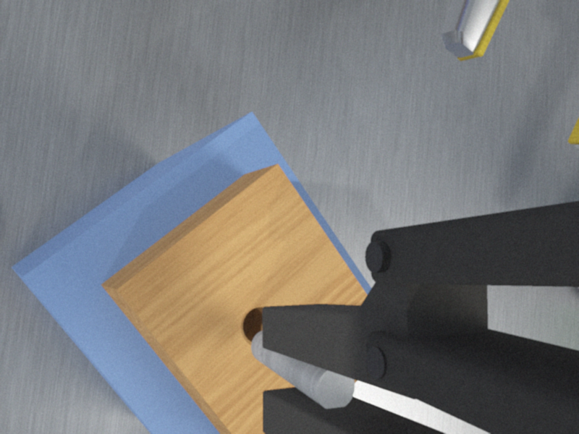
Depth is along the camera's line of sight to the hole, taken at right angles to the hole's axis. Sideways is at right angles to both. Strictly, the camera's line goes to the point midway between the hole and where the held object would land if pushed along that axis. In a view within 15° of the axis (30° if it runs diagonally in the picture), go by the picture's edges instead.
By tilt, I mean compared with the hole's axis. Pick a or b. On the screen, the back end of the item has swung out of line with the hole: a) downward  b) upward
a
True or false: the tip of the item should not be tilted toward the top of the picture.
True
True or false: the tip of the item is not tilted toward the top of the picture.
False
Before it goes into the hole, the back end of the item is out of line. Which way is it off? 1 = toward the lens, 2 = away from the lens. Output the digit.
1
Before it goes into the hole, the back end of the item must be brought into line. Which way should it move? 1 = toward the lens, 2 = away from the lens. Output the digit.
2
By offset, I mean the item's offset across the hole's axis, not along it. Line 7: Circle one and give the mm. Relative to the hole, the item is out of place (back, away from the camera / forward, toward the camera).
Forward, toward the camera, 1.2 mm
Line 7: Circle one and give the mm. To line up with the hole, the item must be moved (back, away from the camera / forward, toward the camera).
Back, away from the camera, 1.2 mm
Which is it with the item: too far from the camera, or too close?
Too close to the camera, 1.2 mm.
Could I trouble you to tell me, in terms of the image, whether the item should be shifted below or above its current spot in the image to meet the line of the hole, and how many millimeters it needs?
Above, 4.4 mm
